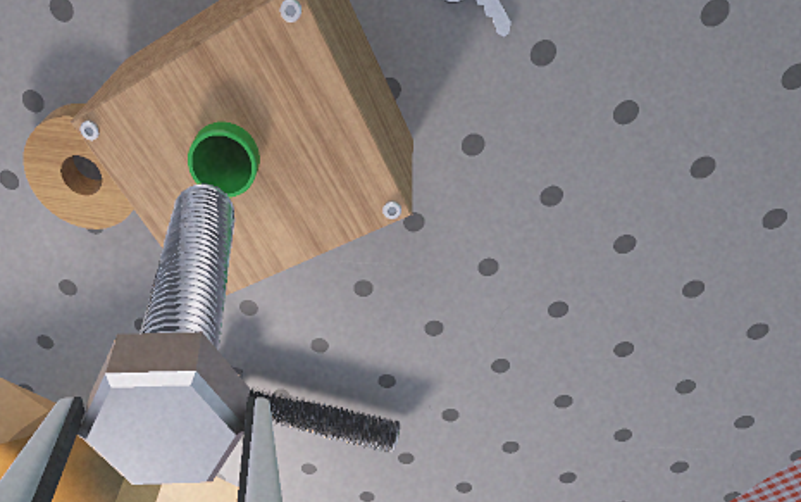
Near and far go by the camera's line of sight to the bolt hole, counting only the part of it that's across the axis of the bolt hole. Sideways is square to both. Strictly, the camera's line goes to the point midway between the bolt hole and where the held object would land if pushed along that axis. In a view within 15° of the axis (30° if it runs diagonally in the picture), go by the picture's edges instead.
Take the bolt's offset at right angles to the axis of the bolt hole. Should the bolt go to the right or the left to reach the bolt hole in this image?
The left
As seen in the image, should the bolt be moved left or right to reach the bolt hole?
Left
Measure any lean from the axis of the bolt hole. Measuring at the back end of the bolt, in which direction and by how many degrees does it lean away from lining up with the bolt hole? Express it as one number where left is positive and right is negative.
-6°
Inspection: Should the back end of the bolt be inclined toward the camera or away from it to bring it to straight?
The back end should be inclined 5° away from the camera.
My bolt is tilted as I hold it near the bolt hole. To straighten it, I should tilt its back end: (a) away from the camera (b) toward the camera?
a
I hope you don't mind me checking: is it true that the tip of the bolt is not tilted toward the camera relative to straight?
Yes
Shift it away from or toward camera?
Toward
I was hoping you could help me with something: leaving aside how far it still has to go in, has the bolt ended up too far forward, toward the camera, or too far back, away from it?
back
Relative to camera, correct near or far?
Near
